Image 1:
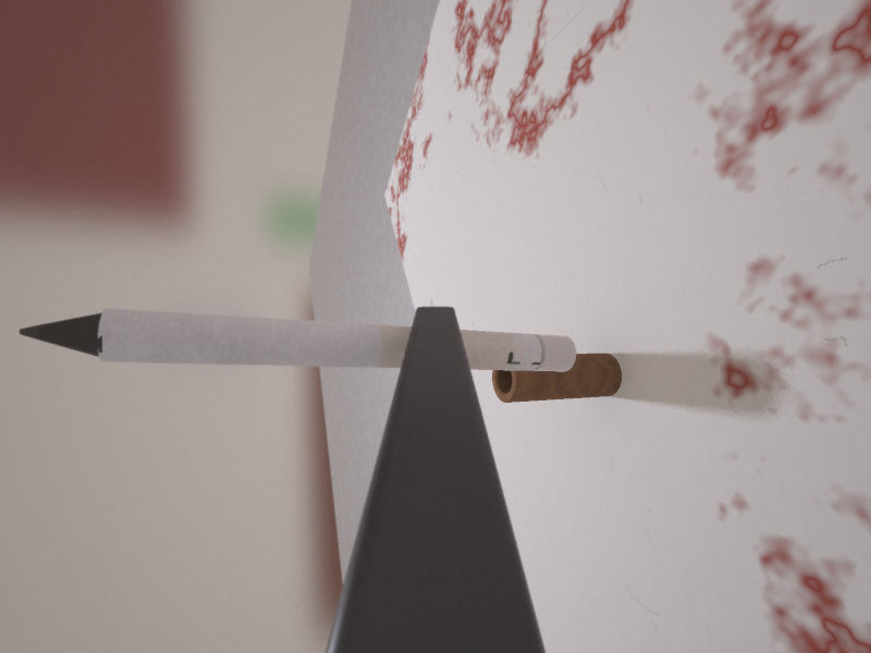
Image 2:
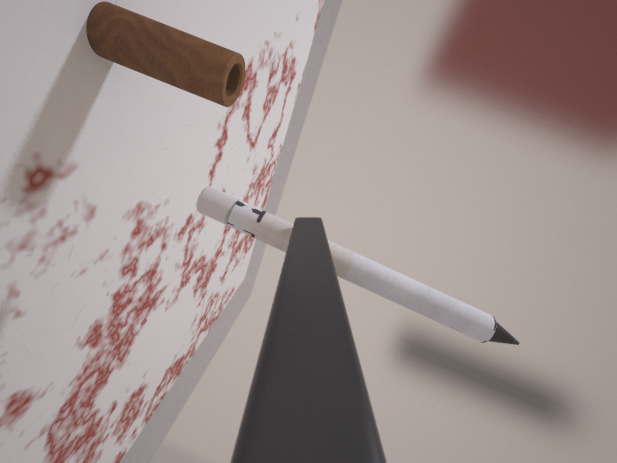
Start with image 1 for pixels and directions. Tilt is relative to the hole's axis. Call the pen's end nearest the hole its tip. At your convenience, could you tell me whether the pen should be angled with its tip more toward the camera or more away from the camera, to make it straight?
Toward

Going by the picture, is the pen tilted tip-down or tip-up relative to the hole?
tip-down

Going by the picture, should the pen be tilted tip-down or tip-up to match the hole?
tip-up

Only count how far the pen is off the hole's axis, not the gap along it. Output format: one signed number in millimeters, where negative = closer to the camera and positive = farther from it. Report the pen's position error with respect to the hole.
-39.1

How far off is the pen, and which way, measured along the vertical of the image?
7.2 mm toward the top

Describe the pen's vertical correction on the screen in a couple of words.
Move it down

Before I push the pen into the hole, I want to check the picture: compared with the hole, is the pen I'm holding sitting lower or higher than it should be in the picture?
higher
